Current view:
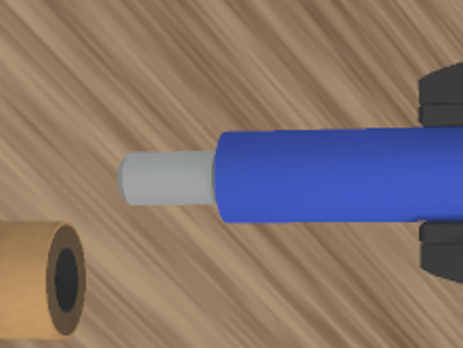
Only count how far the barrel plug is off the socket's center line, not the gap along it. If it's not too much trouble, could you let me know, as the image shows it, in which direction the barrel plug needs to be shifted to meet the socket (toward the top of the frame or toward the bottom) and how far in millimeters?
Toward the bottom of the frame, 9.8 mm
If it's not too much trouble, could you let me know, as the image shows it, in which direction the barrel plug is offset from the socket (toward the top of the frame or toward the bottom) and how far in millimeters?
Toward the top of the frame, 9.8 mm
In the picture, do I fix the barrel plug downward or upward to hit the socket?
Fix it downward in the picture.
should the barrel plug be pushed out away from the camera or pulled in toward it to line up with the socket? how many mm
pulled in toward the camera, 16.5 mm
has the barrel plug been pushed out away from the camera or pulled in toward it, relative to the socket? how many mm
pushed out away from the camera, 16.5 mm
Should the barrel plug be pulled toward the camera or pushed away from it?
pulled
